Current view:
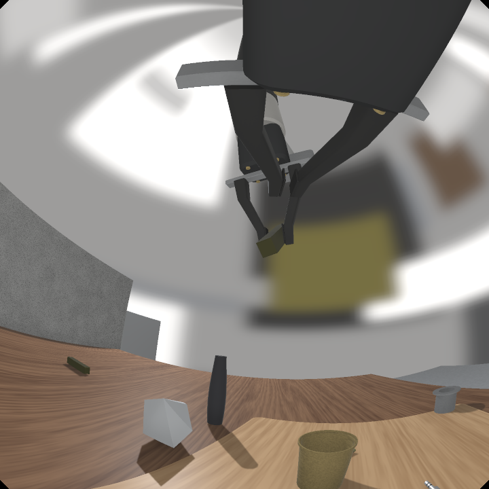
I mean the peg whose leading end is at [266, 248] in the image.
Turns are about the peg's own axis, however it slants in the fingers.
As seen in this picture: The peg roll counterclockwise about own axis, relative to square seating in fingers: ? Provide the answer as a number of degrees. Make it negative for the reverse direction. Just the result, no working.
11

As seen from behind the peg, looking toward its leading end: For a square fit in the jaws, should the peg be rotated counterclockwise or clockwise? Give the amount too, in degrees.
11 degrees counterclockwise

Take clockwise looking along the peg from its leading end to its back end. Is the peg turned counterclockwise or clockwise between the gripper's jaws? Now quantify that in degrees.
11 degrees counterclockwise
